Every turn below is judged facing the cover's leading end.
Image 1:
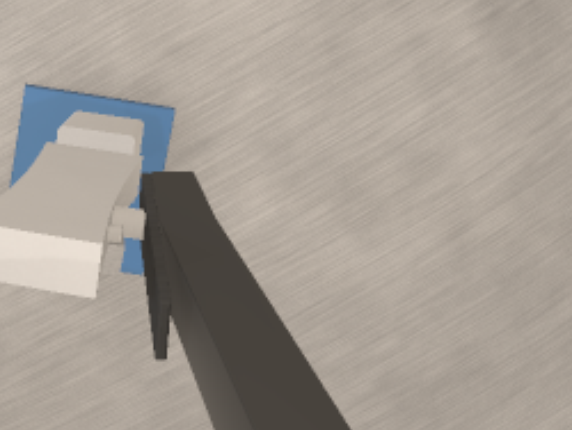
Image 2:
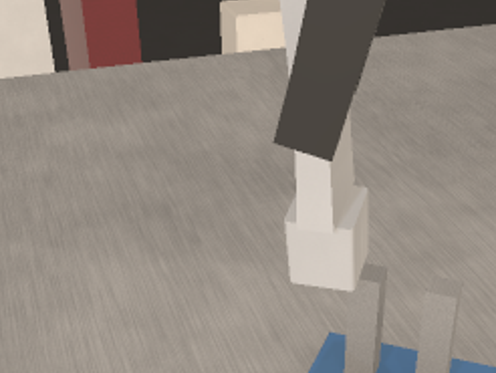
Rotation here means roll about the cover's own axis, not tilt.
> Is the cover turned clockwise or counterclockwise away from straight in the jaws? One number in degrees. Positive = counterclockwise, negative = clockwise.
6

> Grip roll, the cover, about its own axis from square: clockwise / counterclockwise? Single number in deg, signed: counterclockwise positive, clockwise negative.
6
